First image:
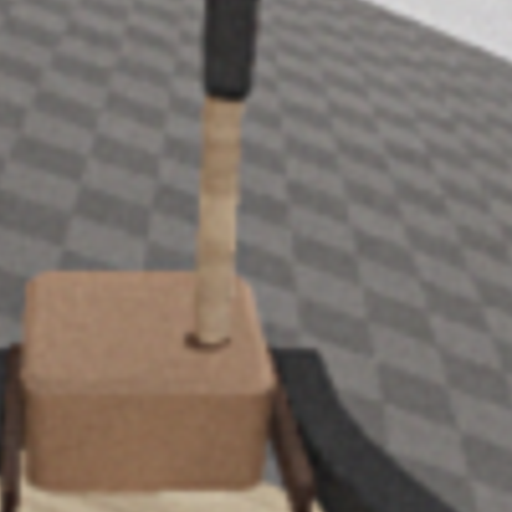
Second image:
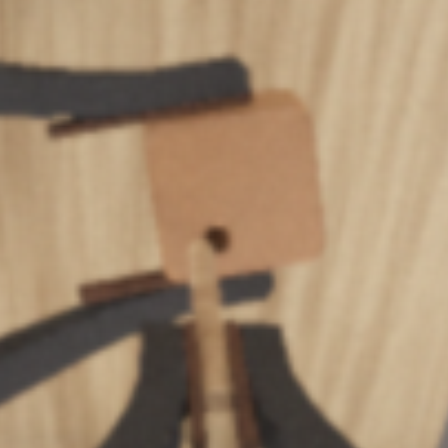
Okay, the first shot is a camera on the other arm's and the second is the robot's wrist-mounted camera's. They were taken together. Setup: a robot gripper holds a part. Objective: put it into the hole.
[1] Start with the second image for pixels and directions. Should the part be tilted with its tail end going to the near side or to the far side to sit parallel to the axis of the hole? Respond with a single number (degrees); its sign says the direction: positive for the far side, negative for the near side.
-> 1

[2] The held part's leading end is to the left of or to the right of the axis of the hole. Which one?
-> left

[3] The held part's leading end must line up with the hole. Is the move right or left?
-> right

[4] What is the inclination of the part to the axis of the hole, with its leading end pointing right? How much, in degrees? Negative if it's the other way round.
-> 1

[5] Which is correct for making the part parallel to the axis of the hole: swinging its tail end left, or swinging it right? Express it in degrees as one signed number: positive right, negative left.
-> 1
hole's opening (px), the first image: (205, 339)
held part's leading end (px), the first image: (211, 334)
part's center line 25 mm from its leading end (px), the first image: (220, 147)
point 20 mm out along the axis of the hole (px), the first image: (214, 194)
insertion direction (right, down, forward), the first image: [-0.04, 0.84, 0.54]
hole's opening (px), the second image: (216, 240)
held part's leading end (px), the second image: (200, 249)
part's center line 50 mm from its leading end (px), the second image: (215, 375)
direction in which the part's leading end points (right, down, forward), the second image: [-0.07, -0.46, 0.89]
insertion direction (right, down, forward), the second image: [-0.10, -0.47, 0.88]
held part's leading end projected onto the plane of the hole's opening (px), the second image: (199, 244)
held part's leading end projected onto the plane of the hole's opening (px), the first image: (210, 352)
